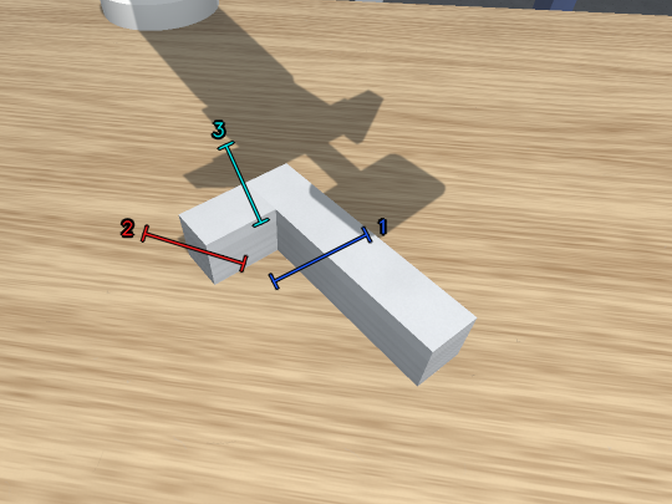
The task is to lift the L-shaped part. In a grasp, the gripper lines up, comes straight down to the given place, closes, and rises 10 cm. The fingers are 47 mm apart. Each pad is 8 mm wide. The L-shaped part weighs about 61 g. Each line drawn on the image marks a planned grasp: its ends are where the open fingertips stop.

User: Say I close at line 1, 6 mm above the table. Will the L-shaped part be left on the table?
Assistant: No.
